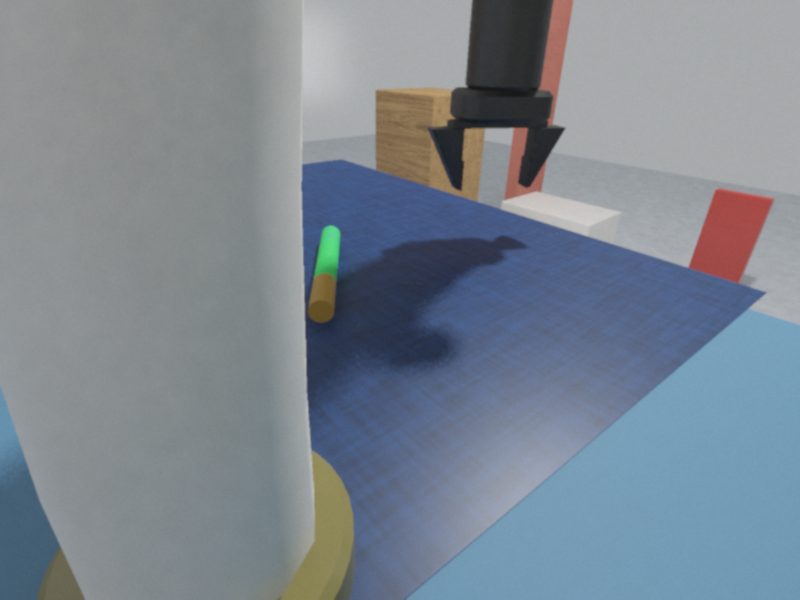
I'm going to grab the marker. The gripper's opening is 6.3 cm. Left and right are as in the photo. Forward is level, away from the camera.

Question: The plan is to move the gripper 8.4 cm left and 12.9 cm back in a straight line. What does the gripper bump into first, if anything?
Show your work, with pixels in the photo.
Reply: Path of the gripper's tip: (490, 187) to (399, 233)
Height above the table: 4.6 cm to 4.6 cm
Nothing is in the way.
Answer: Nothing
